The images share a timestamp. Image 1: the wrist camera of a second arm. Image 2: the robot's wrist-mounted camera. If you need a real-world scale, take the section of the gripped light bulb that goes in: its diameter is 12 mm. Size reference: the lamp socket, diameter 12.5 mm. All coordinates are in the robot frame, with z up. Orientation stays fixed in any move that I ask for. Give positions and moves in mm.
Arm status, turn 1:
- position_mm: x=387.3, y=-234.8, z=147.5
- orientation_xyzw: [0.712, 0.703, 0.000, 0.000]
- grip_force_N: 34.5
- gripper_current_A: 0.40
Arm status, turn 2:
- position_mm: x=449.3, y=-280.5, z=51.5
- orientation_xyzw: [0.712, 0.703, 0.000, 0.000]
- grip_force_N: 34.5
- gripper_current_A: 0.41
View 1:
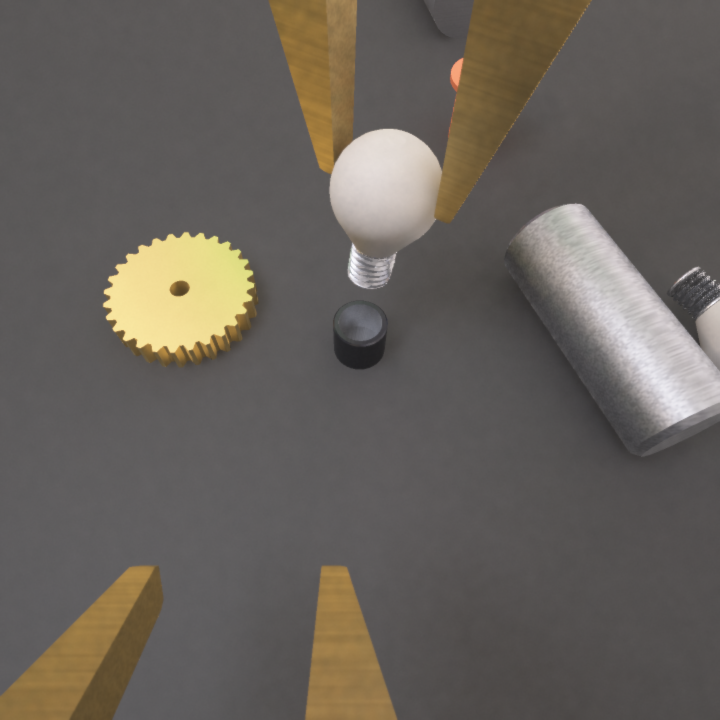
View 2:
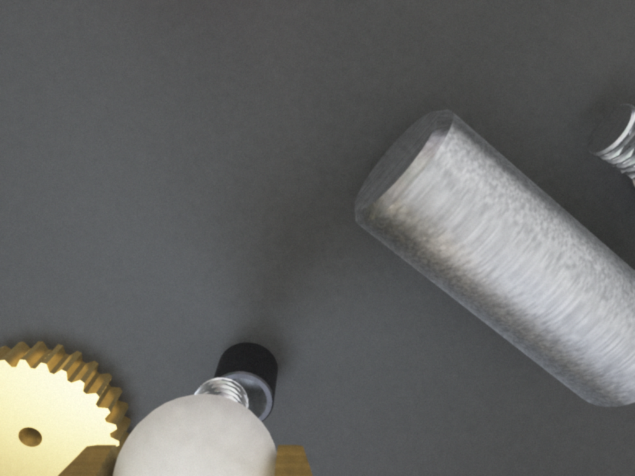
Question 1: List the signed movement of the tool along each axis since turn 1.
x=62.0, y=-45.7, z=-96.0
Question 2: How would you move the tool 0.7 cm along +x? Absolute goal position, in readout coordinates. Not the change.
x=456.3, y=-280.5, z=51.5
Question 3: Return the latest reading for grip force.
34.5 N
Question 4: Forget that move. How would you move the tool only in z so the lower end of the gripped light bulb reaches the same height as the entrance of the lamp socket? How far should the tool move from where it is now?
x=0.0, y=0.0, z=-11.5
